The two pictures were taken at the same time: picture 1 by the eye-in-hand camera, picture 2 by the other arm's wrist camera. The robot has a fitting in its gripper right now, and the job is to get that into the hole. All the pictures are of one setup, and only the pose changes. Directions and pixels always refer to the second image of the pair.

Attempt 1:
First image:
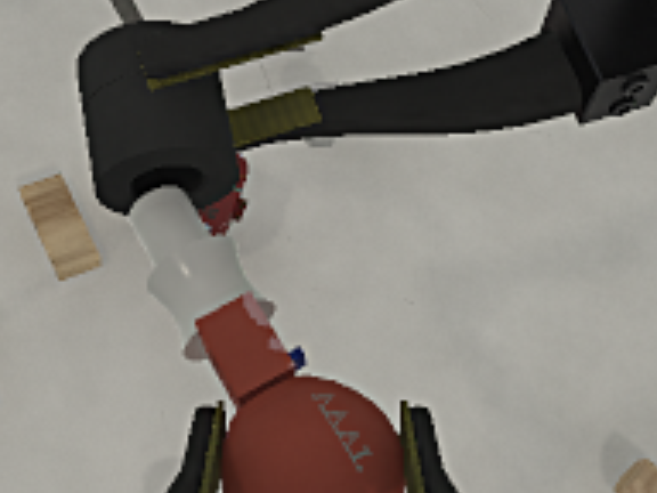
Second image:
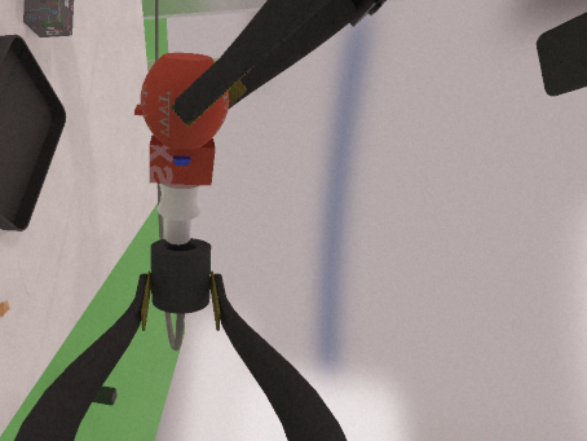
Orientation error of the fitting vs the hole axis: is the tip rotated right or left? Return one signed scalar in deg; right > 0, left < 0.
-3

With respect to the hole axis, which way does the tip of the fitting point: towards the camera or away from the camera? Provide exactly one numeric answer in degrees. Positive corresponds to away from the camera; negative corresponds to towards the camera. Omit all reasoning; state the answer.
19
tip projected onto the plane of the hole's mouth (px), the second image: (177, 243)
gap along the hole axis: 3 mm

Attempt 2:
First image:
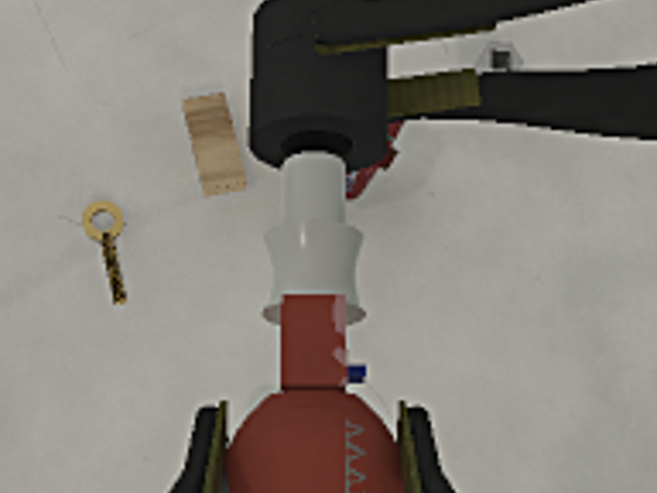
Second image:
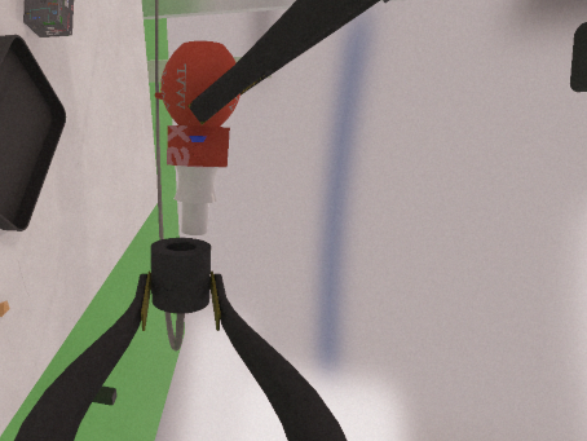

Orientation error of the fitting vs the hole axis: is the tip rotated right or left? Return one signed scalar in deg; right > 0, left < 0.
-2

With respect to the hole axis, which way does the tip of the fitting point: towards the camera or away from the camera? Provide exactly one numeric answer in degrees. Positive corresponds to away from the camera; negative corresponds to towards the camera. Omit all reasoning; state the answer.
1
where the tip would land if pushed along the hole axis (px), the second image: (194, 245)
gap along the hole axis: 6 mm

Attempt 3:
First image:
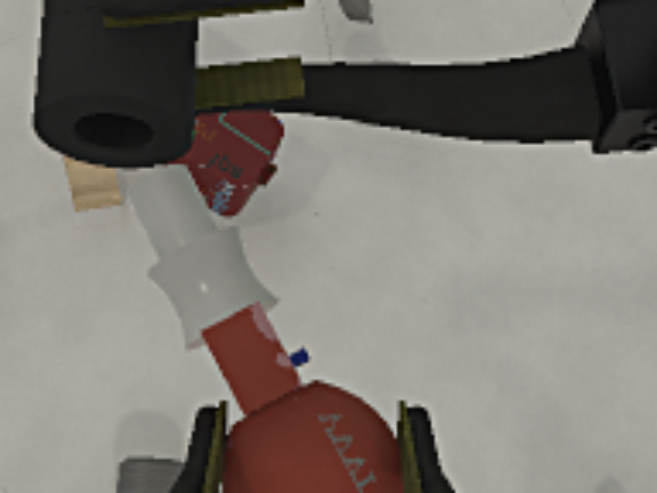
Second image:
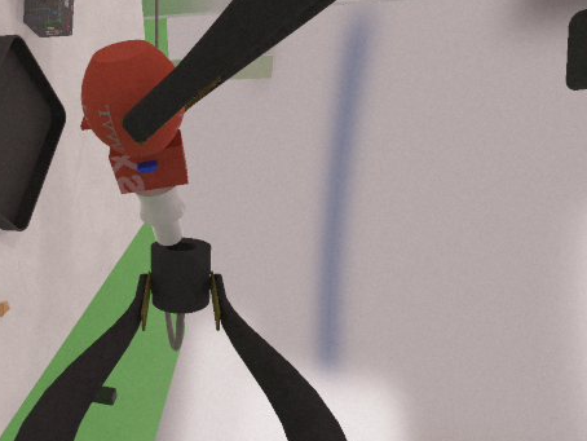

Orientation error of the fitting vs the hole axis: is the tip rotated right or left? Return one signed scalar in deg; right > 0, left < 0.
10

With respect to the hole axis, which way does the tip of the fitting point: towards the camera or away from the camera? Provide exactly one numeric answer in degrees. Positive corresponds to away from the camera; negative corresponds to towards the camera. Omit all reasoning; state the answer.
29
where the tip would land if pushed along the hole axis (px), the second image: (169, 250)
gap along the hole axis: 6 mm

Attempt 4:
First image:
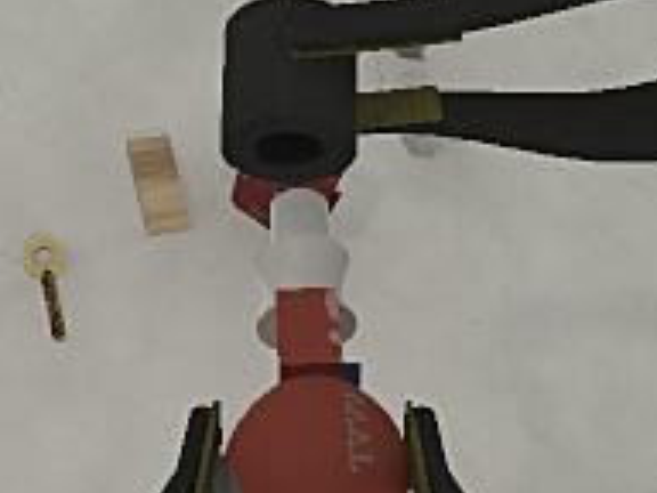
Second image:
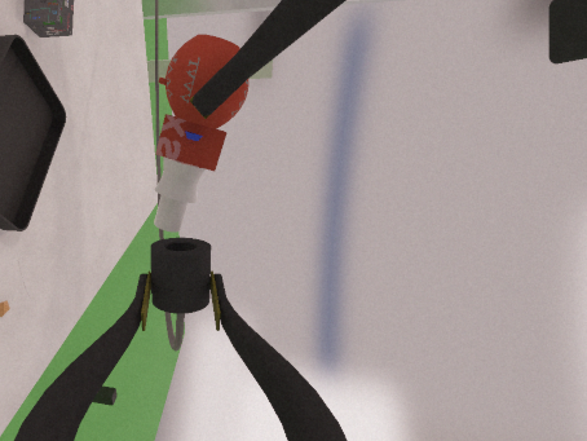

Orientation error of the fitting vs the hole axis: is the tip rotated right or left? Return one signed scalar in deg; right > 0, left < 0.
-16

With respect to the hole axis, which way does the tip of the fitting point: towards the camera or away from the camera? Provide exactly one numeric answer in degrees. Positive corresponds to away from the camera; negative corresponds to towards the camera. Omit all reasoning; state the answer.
4
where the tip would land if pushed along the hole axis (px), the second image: (167, 247)
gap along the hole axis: 8 mm

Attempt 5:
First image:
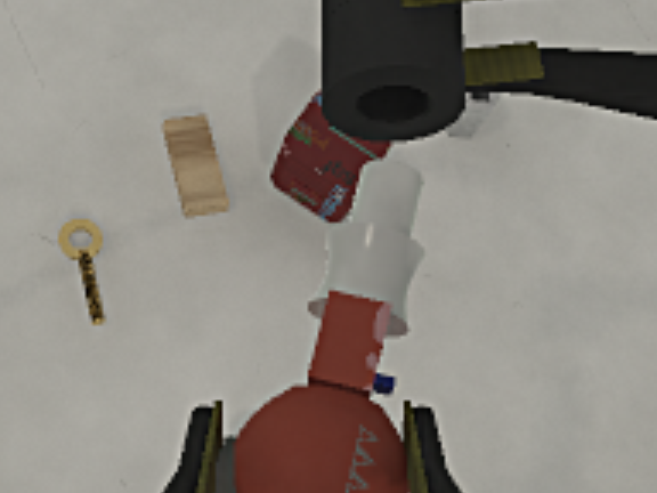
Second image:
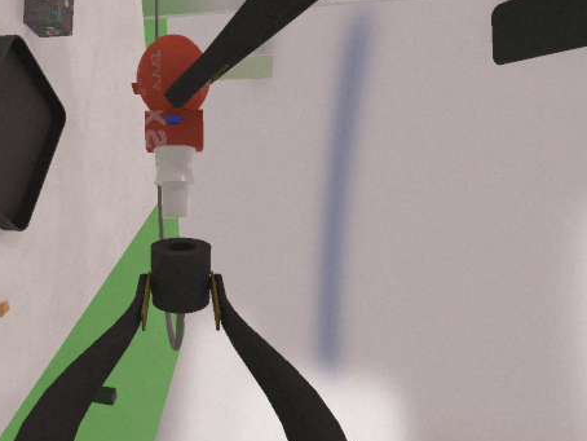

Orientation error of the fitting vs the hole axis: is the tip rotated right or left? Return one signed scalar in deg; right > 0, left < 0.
1

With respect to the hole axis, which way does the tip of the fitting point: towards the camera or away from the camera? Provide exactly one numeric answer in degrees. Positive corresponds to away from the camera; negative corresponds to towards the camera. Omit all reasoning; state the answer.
-14
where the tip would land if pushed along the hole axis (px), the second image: (175, 245)
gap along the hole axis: 12 mm
